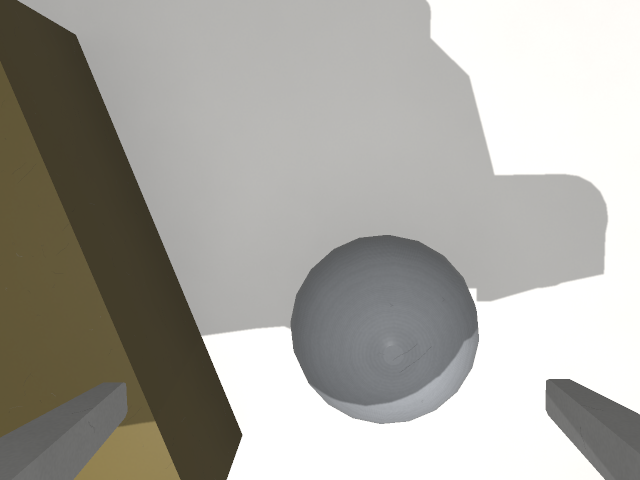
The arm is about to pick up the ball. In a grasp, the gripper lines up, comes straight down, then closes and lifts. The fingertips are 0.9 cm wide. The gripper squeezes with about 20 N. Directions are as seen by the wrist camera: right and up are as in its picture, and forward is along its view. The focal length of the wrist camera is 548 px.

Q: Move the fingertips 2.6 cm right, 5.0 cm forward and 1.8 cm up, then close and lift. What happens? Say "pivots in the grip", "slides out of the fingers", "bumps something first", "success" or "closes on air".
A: success

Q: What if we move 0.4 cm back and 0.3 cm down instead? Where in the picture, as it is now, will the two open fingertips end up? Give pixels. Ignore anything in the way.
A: [120, 417] and [553, 415]

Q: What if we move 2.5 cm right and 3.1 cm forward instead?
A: [247, 367] and [587, 364]

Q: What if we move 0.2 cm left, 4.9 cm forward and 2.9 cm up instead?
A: [171, 267] and [476, 263]

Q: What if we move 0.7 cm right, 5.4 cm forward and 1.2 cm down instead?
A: [202, 387] and [499, 385]

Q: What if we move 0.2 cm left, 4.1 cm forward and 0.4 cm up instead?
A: [166, 346] and [486, 344]

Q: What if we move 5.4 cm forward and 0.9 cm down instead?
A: [182, 379] and [480, 377]

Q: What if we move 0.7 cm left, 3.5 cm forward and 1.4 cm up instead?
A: [142, 319] and [473, 315]
